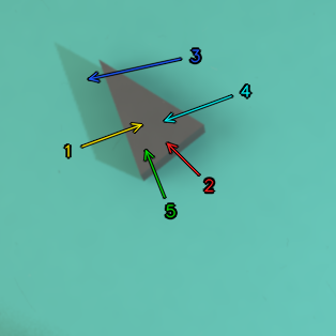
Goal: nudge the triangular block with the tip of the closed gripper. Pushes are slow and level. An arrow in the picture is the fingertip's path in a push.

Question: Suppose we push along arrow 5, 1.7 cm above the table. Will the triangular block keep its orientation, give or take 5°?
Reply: No.
